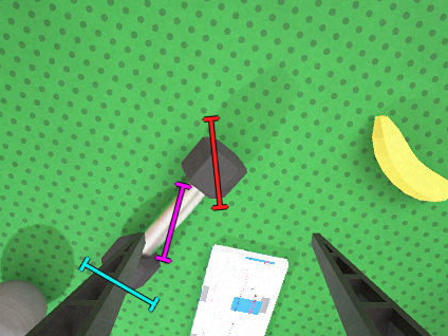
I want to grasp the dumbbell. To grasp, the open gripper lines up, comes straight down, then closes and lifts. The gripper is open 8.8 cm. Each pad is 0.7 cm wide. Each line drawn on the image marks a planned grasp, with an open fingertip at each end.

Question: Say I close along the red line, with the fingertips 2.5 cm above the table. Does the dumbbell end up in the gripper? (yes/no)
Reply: no
